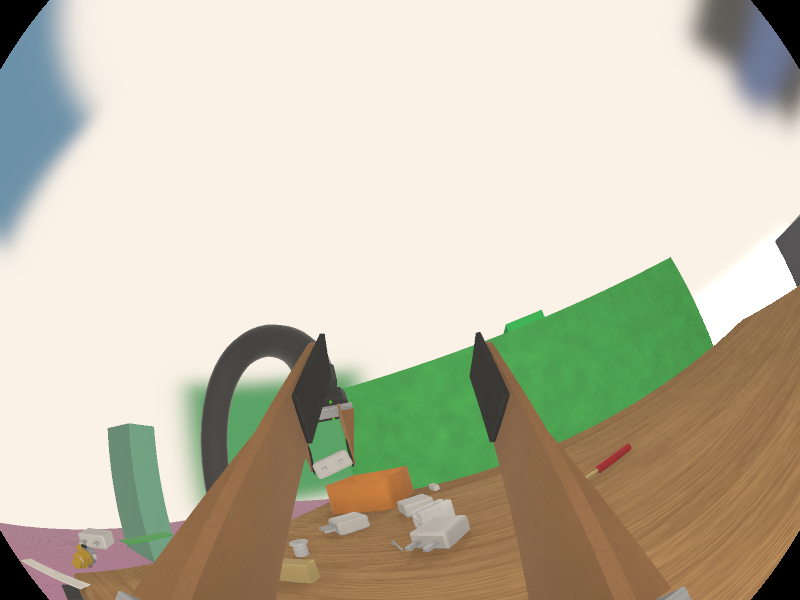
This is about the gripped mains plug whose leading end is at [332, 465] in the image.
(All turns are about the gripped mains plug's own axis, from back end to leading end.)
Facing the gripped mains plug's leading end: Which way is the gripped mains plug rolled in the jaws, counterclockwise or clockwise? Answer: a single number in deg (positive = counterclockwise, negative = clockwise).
15
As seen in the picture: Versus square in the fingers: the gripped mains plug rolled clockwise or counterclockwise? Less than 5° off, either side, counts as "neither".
counterclockwise
